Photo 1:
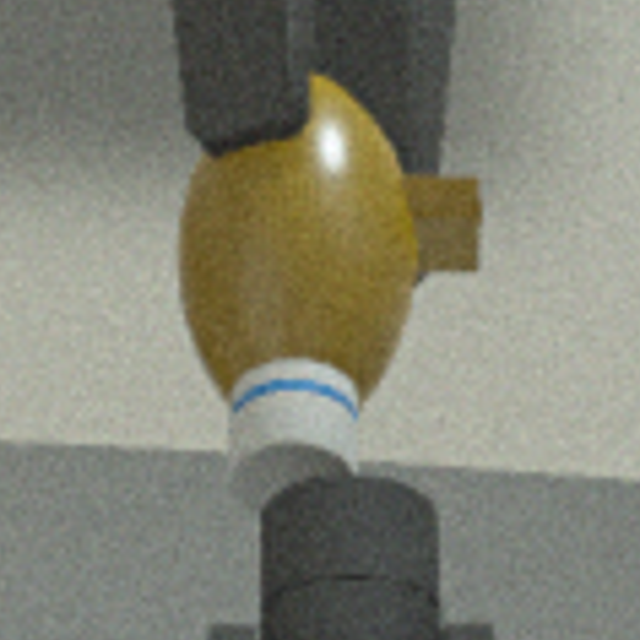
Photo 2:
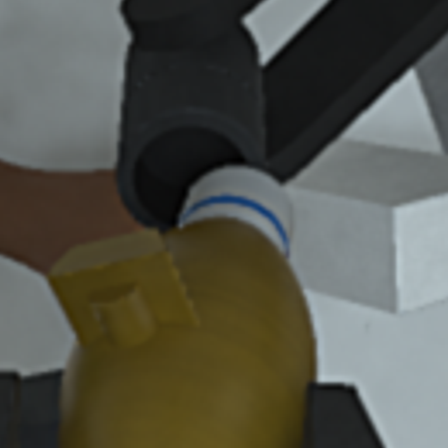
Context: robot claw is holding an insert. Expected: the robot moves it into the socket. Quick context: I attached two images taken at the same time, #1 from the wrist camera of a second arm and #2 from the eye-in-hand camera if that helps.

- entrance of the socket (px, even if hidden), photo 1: (349, 513)
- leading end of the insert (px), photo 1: (293, 482)
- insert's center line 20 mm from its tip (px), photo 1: (295, 305)
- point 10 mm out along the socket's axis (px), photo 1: (347, 409)
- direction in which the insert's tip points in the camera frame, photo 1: [-0.03, 0.86, -0.51]
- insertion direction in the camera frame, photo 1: [-0.01, 0.94, -0.34]
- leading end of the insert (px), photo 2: (241, 212)
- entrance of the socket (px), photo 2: (191, 179)
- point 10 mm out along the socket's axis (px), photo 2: (190, 234)
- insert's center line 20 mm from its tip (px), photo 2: (204, 339)
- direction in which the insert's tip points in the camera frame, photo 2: [0.19, -0.71, 0.68]
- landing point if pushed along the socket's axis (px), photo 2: (240, 206)
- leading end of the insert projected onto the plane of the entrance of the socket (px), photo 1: (293, 494)

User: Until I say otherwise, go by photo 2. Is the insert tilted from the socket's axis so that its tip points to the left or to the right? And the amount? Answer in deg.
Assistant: right, 10°

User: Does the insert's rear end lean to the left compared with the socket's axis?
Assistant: yes

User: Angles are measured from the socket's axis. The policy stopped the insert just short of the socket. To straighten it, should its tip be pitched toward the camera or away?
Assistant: Its tip should be pitched away from the camera.

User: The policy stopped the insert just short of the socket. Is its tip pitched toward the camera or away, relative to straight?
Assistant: Its tip is pitched toward the camera.

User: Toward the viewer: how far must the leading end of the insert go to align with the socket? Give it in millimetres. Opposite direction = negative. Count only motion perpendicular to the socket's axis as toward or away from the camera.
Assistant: 3.0

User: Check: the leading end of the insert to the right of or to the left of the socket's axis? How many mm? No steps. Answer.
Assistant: right, 4.8 mm

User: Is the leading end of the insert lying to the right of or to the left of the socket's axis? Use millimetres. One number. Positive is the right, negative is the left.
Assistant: 4.8

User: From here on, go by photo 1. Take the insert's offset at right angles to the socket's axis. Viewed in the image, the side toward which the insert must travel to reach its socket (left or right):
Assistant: Right

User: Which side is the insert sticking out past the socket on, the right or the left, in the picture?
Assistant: left

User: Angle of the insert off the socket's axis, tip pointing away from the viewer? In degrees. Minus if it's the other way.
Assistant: -11
